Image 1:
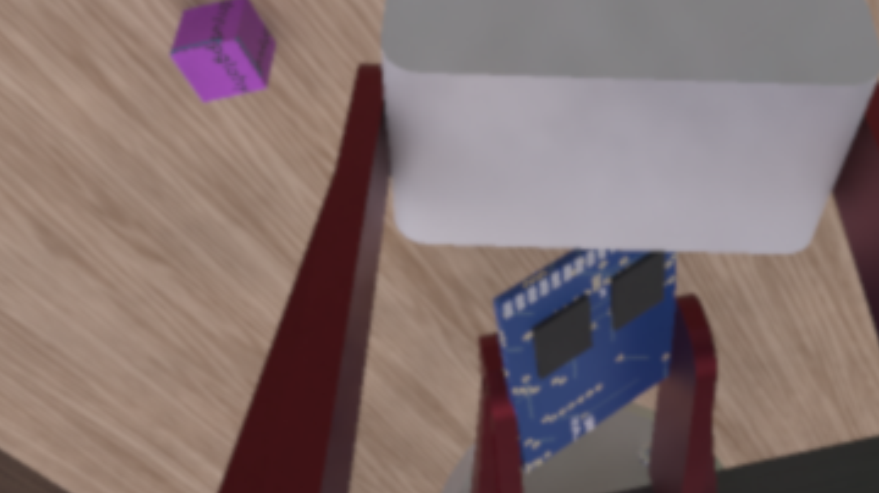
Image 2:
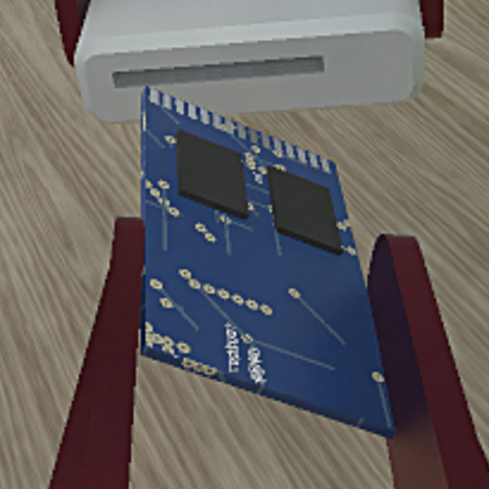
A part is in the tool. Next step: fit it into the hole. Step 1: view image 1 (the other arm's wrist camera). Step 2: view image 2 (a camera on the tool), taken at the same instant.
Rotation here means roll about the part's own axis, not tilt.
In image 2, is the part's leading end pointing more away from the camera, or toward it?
away
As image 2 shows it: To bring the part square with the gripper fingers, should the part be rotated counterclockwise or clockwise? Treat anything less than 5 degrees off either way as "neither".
counterclockwise
